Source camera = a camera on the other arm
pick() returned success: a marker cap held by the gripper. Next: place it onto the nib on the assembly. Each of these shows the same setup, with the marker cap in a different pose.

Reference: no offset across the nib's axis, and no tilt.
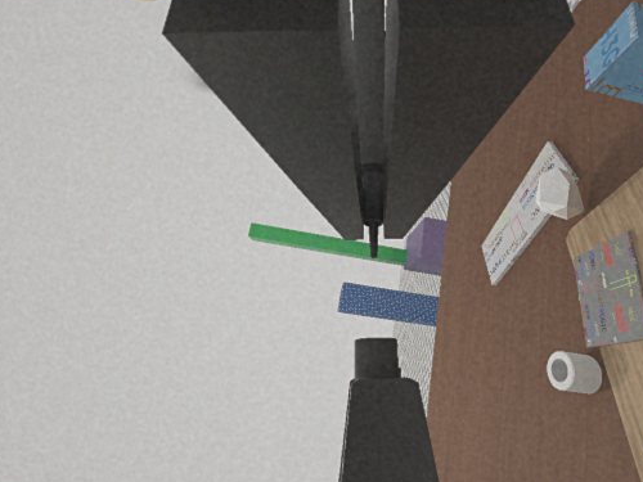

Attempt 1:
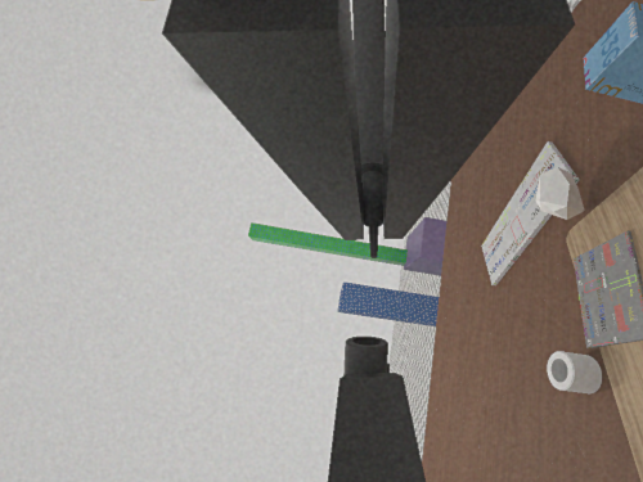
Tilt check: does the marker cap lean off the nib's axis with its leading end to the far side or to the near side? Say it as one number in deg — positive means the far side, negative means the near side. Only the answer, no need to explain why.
-20
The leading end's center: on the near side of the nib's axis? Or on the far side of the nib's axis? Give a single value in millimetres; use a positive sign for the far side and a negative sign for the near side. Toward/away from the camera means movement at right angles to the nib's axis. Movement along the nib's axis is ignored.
0
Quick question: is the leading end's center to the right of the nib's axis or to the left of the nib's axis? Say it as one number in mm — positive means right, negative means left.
-2
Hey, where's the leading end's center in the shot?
(367, 341)
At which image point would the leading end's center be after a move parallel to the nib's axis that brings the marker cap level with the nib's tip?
(365, 256)
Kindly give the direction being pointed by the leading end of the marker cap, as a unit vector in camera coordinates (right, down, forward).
[0.05, -1.00, -0.03]

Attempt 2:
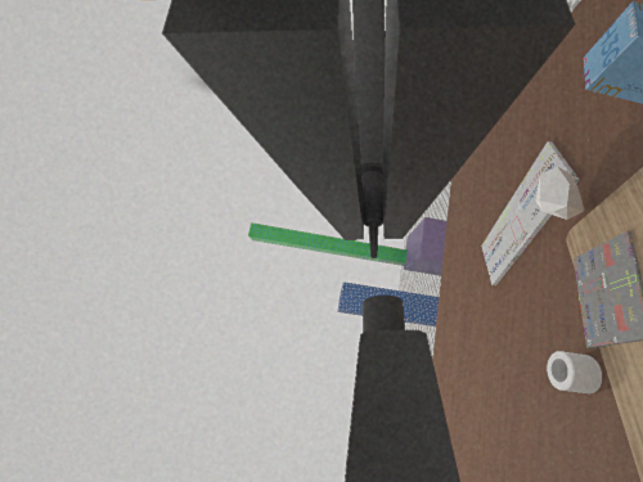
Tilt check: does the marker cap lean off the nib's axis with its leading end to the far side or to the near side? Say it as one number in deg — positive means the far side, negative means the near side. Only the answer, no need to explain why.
8
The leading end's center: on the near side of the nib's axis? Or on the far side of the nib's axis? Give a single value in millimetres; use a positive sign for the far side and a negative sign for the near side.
1
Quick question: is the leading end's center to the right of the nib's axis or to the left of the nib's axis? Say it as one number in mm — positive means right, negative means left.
2
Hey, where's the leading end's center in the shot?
(382, 301)
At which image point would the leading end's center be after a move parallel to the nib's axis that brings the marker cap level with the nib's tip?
(381, 258)
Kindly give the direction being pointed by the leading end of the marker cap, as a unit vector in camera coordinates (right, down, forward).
[-0.04, -0.90, 0.43]

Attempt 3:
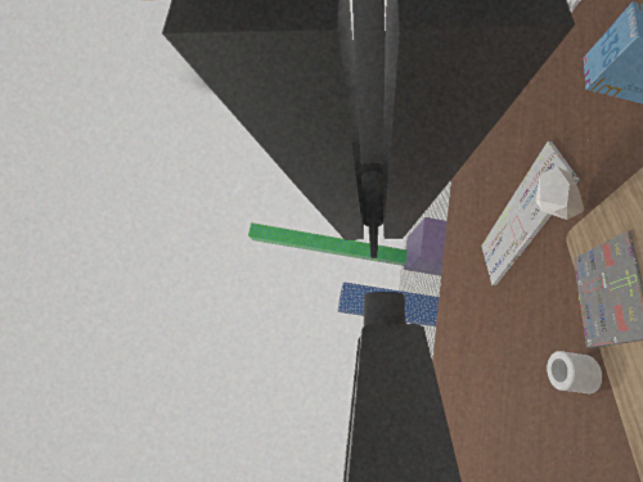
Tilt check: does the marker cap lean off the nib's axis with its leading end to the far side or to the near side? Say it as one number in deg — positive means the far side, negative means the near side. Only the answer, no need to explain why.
-5
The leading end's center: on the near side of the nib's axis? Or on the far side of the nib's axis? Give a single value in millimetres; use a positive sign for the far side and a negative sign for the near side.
0
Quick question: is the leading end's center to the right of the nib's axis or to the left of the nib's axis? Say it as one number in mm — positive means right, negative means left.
2
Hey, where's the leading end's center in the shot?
(384, 294)
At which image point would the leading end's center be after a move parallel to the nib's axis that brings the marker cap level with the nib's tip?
(383, 257)
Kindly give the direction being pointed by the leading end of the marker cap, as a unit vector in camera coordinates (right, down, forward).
[0.00, -0.97, 0.23]

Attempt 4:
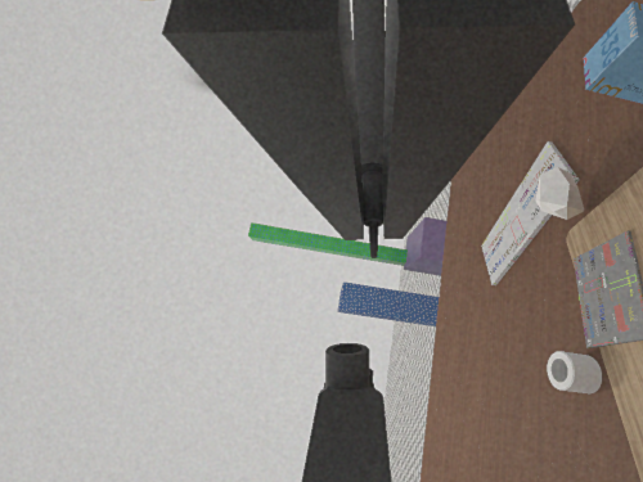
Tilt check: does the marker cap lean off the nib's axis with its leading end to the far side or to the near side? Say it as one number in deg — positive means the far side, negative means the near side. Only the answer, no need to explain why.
-21
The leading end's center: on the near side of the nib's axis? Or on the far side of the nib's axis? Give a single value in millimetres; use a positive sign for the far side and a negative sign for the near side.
0
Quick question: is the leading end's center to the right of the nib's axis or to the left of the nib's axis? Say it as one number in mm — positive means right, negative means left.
-7
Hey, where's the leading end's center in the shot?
(347, 348)
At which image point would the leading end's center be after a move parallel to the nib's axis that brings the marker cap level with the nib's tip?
(348, 256)
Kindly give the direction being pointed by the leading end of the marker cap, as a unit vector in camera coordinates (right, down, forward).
[0.01, -1.00, -0.05]
